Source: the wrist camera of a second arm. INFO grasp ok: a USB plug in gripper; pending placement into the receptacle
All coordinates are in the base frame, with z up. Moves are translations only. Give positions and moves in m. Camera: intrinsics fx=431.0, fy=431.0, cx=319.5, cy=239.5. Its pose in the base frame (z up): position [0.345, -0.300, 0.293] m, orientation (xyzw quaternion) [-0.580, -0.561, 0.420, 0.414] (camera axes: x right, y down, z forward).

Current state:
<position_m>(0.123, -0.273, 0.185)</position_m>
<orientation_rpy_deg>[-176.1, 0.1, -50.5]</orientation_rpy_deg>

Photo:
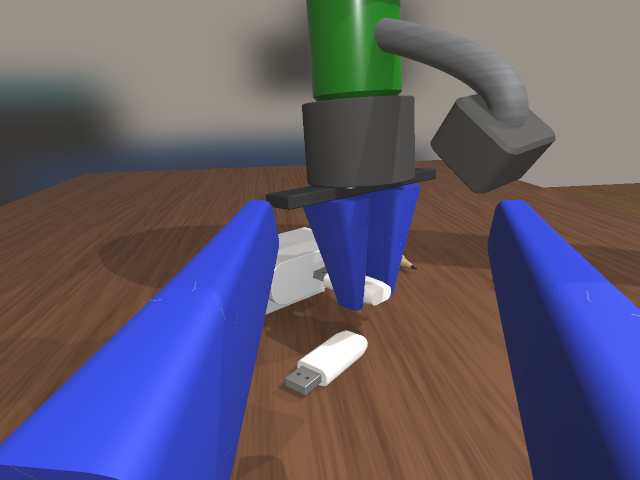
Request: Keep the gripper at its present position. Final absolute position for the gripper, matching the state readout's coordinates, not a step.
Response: (0.123, -0.273, 0.185)
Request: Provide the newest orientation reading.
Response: [-176.1, 0.1, -50.5]
